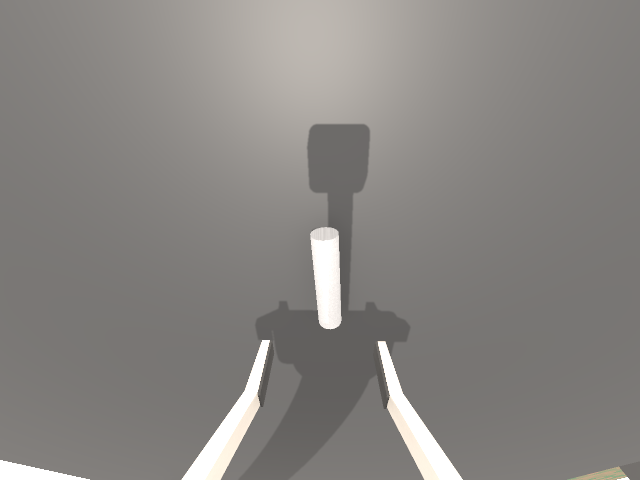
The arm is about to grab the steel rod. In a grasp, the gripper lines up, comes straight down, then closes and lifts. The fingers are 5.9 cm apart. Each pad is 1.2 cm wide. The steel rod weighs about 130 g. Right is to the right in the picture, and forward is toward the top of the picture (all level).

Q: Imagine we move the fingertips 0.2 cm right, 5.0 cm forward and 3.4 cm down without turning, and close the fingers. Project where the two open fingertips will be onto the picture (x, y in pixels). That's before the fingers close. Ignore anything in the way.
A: (279, 243) and (376, 244)

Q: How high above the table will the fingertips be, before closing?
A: 0.9 cm

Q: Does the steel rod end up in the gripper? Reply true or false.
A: true
